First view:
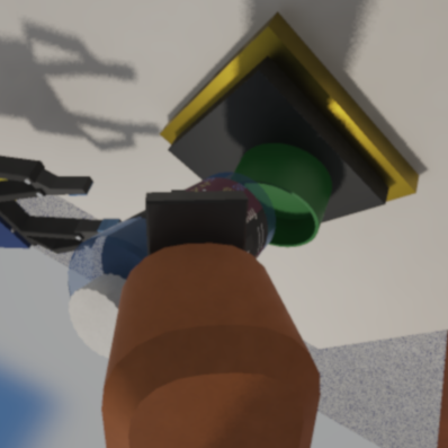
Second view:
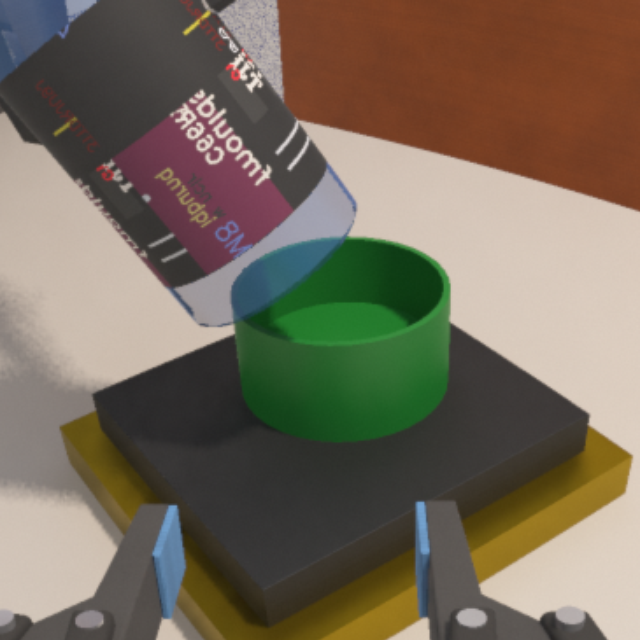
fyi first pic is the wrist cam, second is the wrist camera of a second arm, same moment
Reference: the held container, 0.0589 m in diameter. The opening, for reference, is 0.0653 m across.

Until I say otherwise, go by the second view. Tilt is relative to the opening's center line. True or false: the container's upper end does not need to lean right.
false
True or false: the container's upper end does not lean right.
true
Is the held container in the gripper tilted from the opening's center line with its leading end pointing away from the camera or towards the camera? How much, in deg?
towards, 6°
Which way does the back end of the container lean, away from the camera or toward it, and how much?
Away from the camera, 6 degrees.
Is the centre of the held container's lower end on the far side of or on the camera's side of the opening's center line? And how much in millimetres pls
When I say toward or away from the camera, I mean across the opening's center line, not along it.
camera's side, 14.0 mm
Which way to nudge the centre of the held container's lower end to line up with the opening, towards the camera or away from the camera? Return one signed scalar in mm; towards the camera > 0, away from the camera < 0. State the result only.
-14.0
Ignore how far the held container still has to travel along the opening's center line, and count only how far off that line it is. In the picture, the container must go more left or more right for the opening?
More right
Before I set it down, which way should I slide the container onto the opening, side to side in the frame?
Right
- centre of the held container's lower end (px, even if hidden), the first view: [232, 215]
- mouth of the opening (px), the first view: [267, 216]
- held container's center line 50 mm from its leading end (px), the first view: [196, 245]
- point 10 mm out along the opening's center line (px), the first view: [262, 227]
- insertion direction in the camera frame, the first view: [0.42, -0.76, 0.49]
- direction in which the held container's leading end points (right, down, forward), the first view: [0.47, -0.33, 0.82]
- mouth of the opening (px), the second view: [340, 285]
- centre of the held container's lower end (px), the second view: [276, 263]
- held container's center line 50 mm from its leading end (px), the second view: [172, 131]
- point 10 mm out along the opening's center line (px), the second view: [338, 258]
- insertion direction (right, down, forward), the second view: [0.03, 0.73, 0.68]
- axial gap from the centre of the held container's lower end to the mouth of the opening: 17.2 mm
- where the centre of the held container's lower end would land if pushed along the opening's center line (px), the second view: [281, 312]
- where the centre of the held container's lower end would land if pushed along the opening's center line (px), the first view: [241, 196]
